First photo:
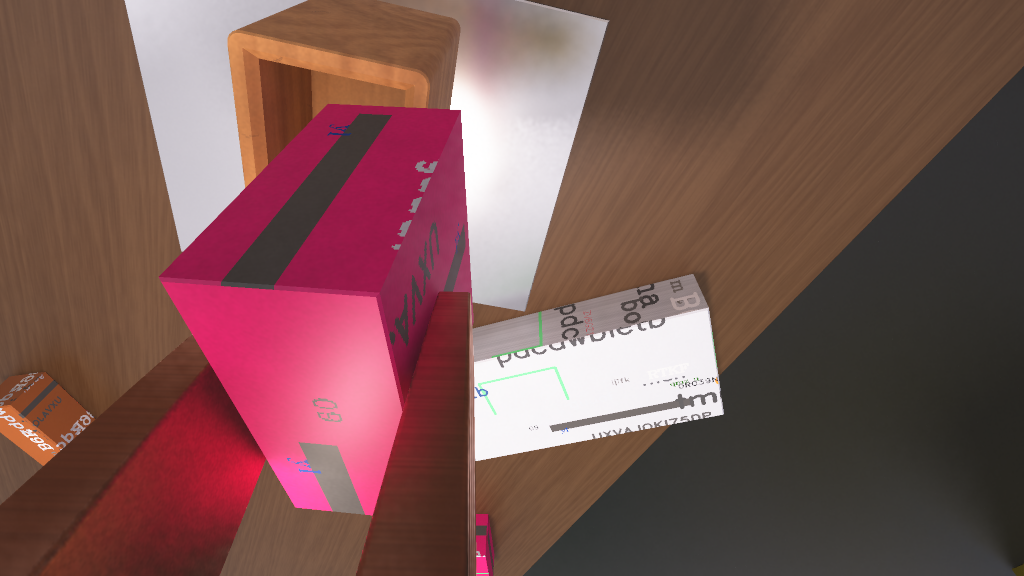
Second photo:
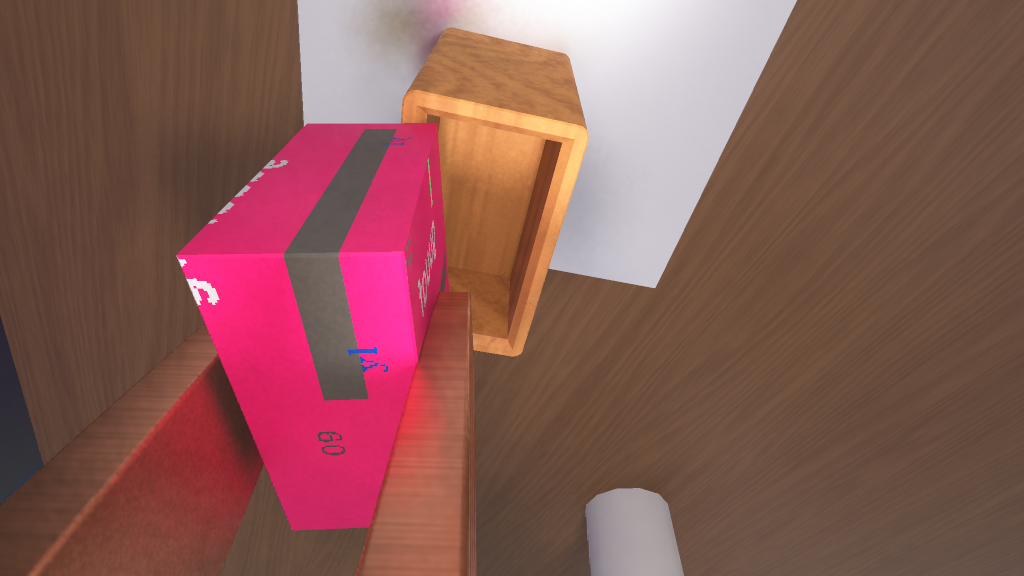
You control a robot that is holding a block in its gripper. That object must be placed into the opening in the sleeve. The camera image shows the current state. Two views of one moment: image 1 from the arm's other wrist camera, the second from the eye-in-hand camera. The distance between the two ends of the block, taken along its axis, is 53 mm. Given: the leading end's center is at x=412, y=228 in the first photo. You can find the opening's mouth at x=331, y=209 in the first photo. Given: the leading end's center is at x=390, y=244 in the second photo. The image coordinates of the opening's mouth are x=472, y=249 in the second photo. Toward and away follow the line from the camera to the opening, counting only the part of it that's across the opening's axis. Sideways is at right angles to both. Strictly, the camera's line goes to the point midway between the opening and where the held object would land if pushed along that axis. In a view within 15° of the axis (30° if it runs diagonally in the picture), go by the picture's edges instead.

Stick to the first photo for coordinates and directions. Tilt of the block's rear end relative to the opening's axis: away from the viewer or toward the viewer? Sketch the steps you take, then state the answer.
If it were straight, the block would be seen about 32° from end-on
It's seen about 38° from end-on
Its rear end leans 38 - 32 = 6° away from the viewer, so its leading end points toward the viewer
Answer: Away
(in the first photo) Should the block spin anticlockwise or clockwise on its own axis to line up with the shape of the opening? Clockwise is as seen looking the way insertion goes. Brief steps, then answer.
Across its leading end, its midline runs from x=357, y=224 to x=468, y=231
Matched to the opening, that would run from x=356, y=215 to x=468, y=240
So it's rolled about 11° anticlockwise
Answer: Clockwise
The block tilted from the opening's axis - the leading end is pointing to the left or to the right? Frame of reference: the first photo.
Right
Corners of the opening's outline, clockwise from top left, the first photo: x=254, y=60, x=403, y=93, x=387, y=315, x=276, y=297
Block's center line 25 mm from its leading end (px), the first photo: x=380, y=302
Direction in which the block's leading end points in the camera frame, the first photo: [0.10, -0.65, 0.75]
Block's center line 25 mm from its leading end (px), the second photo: x=370, y=308
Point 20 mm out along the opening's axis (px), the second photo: x=464, y=302
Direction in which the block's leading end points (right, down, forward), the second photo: [-0.05, -0.56, 0.83]
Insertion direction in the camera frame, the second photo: [0.03, -0.62, 0.79]
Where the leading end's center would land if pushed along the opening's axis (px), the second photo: x=393, y=237
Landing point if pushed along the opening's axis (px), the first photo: x=414, y=221
